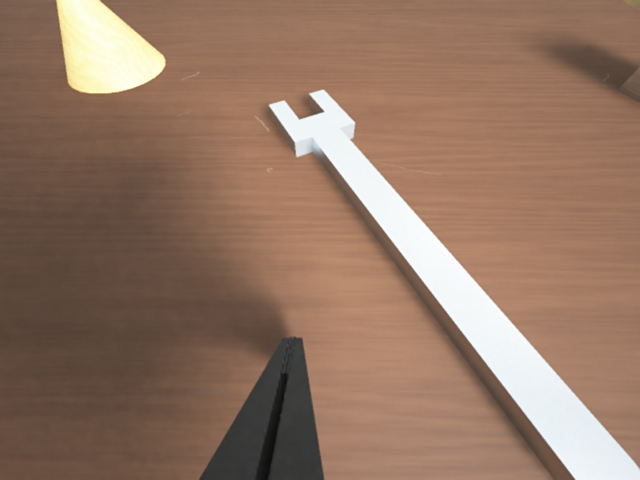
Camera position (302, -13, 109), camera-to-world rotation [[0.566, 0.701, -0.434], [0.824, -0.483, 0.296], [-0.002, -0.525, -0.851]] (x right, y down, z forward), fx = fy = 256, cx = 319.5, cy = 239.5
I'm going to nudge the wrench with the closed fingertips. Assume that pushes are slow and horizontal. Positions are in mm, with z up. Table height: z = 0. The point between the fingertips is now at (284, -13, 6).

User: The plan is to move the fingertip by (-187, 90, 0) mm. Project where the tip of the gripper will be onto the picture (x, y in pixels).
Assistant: (267, 73)

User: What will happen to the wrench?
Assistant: It slides along with almost no turn.

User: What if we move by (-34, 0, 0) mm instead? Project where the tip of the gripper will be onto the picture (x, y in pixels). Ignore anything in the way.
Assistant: (251, 281)

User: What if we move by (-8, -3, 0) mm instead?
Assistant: (276, 338)
